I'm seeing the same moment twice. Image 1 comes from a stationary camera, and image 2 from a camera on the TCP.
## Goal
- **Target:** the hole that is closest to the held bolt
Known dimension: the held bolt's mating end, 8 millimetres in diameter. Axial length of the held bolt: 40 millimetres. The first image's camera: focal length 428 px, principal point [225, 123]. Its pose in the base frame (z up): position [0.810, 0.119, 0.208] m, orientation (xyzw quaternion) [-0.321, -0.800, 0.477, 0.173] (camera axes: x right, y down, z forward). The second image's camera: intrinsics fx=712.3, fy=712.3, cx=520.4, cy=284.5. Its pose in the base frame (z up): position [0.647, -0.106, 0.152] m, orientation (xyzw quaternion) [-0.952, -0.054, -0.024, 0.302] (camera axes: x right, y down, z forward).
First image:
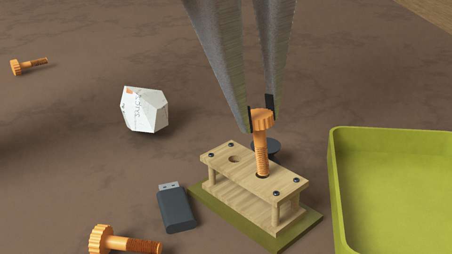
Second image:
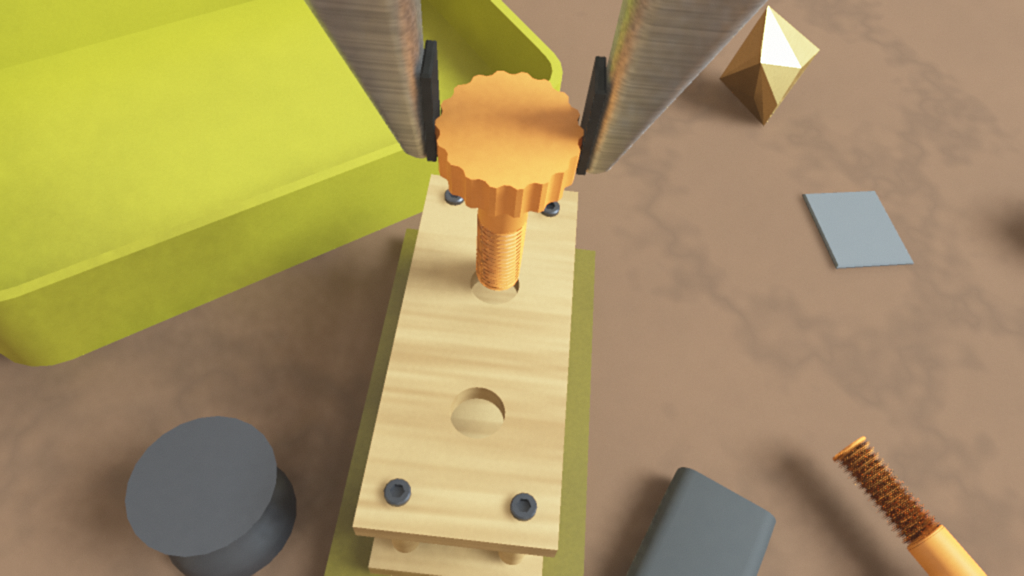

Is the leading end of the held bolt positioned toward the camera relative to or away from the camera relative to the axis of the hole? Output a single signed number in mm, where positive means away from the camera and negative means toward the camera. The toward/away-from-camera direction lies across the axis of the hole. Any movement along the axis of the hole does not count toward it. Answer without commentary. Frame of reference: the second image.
1.2
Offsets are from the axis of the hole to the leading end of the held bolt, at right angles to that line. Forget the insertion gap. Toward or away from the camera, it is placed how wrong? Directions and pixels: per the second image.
Too far away from the camera
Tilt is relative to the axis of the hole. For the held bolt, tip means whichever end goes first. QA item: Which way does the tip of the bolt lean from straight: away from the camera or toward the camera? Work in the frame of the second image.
The tip leans 8° away from the camera.
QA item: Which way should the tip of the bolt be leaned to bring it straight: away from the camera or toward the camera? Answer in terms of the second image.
The tip should be leaned 8° toward the camera.
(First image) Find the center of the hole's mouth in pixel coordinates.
[262, 174]
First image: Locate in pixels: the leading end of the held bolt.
[263, 172]
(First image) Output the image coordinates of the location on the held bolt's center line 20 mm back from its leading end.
[260, 144]
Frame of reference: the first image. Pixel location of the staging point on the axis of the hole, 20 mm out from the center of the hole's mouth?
[262, 148]
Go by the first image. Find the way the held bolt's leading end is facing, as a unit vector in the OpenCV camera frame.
[0.13, 0.91, 0.39]
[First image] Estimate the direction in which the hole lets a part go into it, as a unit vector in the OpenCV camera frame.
[0.03, 0.87, 0.48]
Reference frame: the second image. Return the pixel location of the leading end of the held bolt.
[497, 272]
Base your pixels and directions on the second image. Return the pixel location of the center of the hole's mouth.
[494, 283]
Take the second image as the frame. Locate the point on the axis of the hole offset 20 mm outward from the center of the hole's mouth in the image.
[501, 211]
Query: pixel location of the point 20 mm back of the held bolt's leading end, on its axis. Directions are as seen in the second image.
[502, 212]
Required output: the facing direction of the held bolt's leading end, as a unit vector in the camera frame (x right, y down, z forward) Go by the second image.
[-0.07, 0.45, 0.89]
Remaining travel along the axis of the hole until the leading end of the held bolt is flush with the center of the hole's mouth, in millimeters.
2.0 mm
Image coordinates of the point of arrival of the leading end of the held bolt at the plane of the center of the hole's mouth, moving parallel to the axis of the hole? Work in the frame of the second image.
[497, 278]
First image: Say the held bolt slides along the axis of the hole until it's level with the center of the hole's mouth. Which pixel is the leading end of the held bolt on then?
[263, 175]
